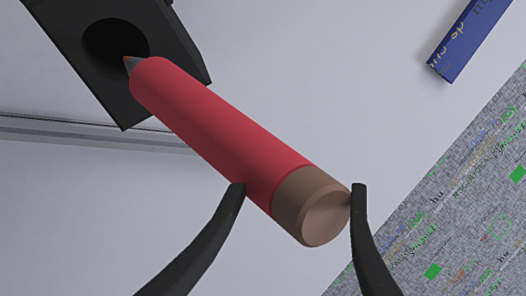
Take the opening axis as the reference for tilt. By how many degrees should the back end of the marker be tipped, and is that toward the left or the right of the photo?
22°, toward the left.

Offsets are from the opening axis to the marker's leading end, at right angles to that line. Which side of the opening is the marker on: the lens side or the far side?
the far side

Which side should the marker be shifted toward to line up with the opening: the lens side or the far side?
the lens side

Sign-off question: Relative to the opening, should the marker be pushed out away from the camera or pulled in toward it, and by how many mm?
In toward the camera, 1 mm

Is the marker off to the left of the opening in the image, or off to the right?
It's off to the right.

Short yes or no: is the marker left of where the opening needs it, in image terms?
No

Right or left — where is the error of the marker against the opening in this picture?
Right
